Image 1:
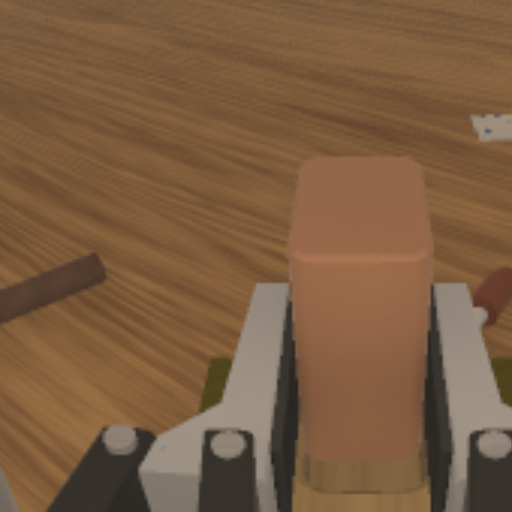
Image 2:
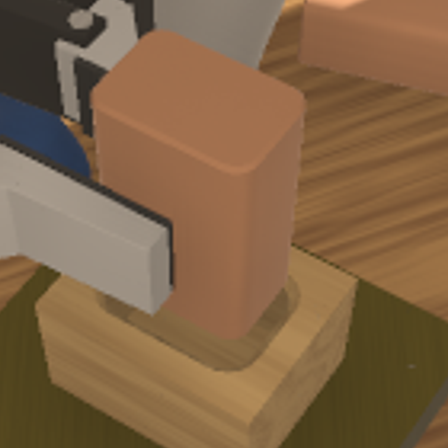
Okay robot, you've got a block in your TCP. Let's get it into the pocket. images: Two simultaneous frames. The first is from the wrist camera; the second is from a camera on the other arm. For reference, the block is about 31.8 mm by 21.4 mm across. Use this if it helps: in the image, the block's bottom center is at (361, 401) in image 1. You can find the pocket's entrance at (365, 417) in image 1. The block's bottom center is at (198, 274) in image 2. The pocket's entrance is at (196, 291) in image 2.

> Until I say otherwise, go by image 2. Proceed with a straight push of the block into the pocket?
Yes. It's lined up and straight, so slide it straight in.
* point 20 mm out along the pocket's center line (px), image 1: (365, 344)
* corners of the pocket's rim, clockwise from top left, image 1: (309, 359), (420, 359), (431, 483), (300, 483)
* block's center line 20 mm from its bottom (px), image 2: (198, 205)
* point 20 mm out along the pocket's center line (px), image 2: (195, 225)
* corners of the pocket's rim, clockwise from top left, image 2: (159, 216), (300, 288), (235, 372), (92, 294)
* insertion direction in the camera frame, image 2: [0.03, 0.45, 0.89]
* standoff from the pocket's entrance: 4.7 mm
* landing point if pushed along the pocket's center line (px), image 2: (198, 289)
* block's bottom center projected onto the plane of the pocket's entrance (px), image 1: (361, 417)
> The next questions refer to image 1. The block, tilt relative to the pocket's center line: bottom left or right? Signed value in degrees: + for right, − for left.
0
